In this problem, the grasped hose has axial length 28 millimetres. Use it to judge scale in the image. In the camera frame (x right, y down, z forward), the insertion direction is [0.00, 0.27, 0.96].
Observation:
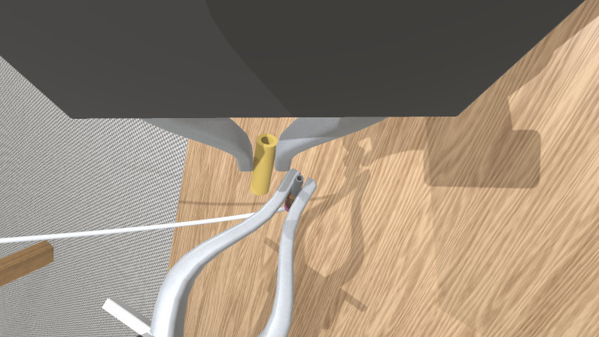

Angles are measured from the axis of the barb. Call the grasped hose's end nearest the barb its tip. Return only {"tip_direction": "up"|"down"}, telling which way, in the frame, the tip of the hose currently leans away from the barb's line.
{"tip_direction": "down"}
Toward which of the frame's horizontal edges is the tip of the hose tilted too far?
Toward the bottom edge
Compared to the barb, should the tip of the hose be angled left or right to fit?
Right.
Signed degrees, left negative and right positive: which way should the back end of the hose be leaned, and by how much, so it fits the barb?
-7°
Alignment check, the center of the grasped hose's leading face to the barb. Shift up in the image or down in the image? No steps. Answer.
Up
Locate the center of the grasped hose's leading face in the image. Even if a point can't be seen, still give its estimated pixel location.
(259, 189)
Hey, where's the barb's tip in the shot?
(299, 178)
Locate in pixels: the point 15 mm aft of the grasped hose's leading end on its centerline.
(263, 164)
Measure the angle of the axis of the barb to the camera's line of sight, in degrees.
15
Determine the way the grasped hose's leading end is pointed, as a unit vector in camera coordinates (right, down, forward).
[-0.12, 0.72, 0.68]
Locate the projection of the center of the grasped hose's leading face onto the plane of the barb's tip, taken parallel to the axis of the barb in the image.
(259, 190)
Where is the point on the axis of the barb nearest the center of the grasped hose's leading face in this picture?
(300, 176)
